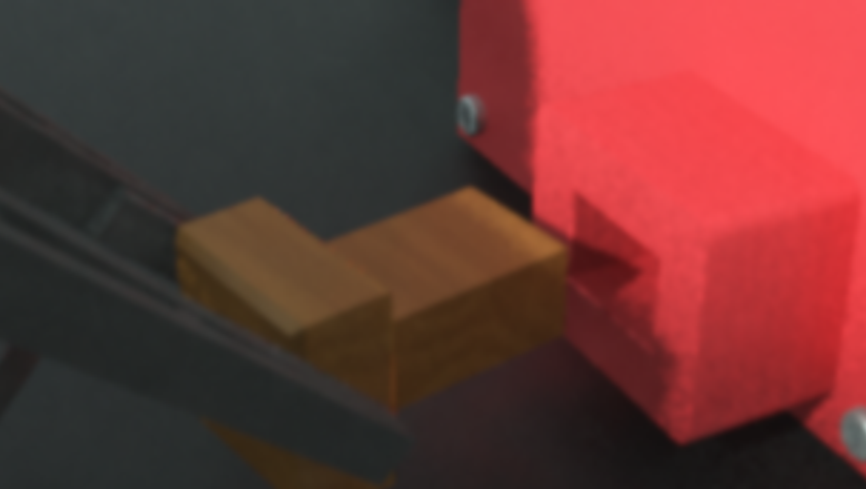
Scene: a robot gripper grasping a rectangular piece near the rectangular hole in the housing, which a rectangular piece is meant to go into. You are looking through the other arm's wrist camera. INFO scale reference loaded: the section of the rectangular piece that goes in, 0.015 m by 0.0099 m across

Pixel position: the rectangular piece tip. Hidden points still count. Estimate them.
[522, 257]

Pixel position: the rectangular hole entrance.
[611, 269]

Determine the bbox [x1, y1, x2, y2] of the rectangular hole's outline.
[567, 189, 659, 351]

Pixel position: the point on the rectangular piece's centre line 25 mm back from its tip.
[313, 344]

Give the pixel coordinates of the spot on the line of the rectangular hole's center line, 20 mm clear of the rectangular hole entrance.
[432, 319]

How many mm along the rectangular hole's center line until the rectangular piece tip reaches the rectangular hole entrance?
6 mm

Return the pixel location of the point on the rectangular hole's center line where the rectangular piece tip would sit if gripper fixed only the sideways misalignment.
[555, 284]

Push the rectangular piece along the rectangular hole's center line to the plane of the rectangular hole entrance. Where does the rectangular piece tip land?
[577, 242]

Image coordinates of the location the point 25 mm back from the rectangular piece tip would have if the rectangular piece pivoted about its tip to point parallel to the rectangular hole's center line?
[293, 319]

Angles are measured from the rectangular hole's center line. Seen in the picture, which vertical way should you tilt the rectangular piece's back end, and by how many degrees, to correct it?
Up, 6.3°

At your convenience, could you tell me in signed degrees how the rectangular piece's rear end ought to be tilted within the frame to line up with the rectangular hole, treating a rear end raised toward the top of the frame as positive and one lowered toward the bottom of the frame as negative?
+6.3°

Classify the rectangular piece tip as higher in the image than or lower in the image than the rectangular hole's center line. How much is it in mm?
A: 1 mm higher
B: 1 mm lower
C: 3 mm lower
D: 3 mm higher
D

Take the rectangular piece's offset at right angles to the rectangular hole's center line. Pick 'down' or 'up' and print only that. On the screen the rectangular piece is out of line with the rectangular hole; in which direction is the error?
up

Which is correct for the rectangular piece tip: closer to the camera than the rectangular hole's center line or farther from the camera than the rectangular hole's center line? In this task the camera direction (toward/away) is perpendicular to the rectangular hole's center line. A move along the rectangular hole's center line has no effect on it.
Farther

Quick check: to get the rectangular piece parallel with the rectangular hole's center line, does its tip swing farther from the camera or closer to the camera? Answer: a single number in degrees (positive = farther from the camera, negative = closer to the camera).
-6.1

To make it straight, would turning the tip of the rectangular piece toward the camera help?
Yes
